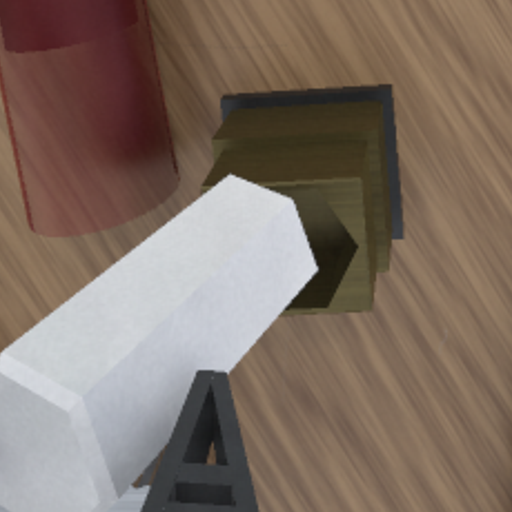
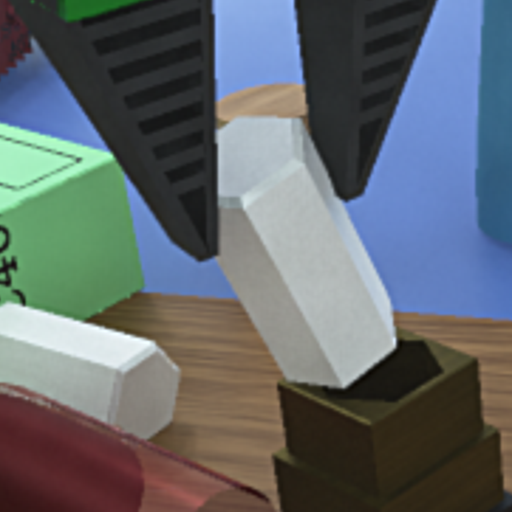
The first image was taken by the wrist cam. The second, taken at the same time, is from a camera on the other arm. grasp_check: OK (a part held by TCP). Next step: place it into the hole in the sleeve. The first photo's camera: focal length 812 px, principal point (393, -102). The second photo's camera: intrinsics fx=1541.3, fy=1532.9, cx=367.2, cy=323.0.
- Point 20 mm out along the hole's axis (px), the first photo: (262, 325)

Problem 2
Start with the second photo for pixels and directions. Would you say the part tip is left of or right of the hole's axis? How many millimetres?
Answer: 5.7 mm left

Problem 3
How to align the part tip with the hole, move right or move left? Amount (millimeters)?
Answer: 5.7 mm right

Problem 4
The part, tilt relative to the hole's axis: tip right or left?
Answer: Right

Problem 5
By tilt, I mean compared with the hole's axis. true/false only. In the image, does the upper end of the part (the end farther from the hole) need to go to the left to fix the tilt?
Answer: false

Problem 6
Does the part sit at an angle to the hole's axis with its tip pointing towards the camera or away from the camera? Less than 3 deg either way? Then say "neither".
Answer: Away

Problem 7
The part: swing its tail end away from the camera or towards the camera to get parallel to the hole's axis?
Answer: Away
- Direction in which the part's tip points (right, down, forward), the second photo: [0.34, 0.65, 0.68]
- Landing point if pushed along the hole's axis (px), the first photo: (264, 223)
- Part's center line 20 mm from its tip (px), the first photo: (178, 314)
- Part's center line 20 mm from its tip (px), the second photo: (300, 267)
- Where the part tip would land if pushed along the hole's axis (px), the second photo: (344, 368)
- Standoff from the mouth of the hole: 4.8 mm
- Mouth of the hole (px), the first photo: (286, 250)
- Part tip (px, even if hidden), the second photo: (341, 344)

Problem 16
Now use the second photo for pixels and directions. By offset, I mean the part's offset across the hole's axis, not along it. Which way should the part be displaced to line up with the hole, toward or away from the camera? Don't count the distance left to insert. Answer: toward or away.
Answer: toward

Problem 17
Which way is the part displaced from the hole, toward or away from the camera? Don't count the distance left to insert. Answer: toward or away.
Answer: away
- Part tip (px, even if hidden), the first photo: (258, 238)

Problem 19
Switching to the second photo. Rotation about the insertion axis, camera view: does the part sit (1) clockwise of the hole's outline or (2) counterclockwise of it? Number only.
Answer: 1

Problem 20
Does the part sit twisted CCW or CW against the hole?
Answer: It sits twisted 14° CW.
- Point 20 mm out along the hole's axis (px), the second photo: (365, 268)
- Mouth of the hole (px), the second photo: (377, 368)

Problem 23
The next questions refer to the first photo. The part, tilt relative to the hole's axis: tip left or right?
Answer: Right

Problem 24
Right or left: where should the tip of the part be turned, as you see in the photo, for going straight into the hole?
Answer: left
